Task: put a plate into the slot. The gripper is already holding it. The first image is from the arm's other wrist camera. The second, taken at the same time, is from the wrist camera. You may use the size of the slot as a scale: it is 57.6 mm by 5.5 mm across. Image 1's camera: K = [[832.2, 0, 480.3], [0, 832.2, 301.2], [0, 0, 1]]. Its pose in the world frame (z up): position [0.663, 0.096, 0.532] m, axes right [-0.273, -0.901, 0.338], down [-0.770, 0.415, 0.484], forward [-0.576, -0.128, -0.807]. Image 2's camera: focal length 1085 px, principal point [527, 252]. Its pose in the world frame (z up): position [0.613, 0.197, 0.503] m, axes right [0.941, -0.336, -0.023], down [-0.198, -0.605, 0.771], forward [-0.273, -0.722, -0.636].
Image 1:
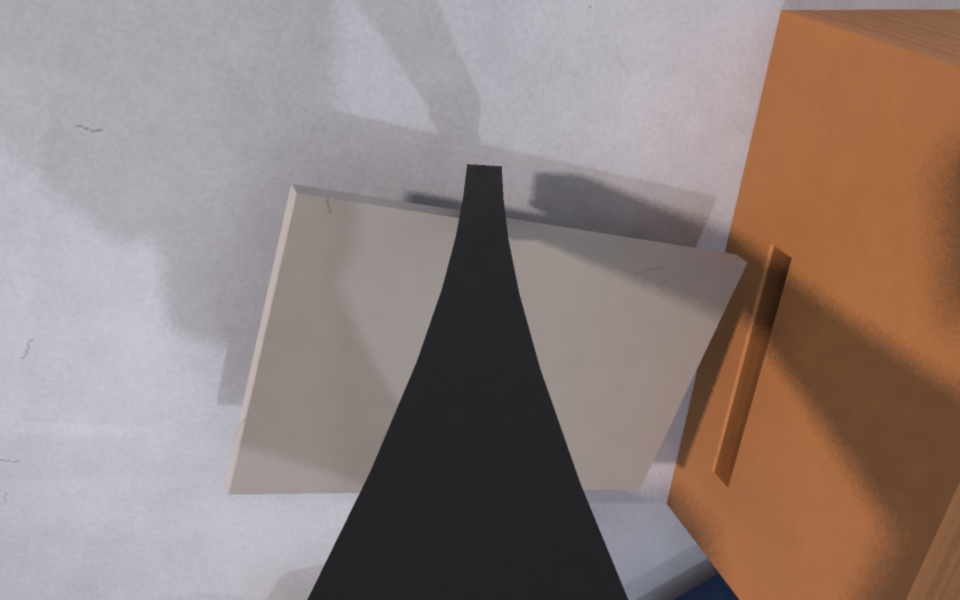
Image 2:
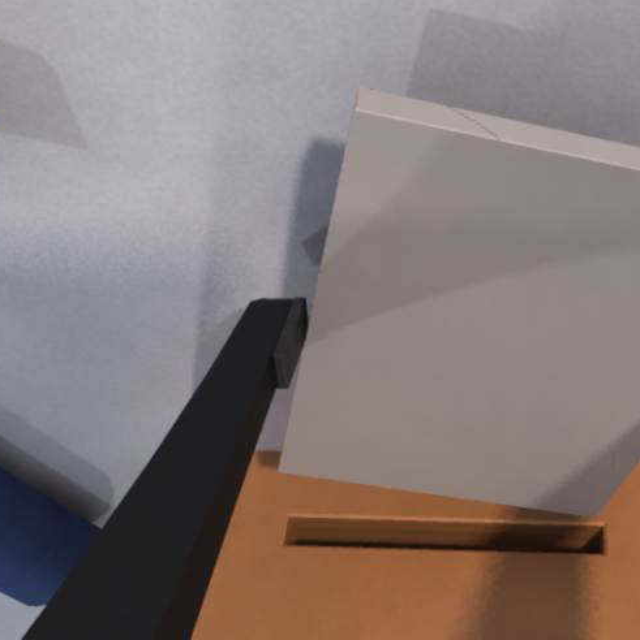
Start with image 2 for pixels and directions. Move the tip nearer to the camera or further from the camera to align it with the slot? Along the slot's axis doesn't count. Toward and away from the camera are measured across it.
Nearer
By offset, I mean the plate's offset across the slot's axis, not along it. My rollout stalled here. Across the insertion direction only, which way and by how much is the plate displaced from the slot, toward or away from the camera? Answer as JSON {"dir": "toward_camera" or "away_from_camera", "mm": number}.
{"dir": "away_from_camera", "mm": 2.7}
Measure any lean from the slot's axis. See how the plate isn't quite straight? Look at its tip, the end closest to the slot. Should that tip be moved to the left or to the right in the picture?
Right
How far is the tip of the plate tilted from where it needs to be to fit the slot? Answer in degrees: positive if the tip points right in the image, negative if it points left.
-14.0°
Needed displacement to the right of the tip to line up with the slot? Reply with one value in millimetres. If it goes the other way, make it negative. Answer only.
-0.3
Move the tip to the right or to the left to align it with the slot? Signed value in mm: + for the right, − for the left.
-0.3
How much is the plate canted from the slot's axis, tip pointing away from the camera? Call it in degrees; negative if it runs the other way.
3.8
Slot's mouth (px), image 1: [747, 375]
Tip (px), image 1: [686, 378]
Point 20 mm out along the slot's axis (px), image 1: [664, 390]
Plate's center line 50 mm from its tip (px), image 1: [471, 364]
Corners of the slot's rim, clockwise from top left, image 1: [771, 246], [789, 258], [726, 488], [712, 472]
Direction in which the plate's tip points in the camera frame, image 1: [0.88, 0.09, 0.46]
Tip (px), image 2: [441, 486]
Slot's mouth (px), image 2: [444, 534]
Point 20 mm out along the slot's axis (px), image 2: [439, 482]
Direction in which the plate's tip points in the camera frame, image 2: [-0.27, 0.59, 0.76]
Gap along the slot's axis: 13.2 mm
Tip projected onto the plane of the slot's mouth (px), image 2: [445, 520]
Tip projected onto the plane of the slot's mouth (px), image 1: [739, 369]
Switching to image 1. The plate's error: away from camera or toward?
Away from the camera.
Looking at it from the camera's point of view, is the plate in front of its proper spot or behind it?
behind
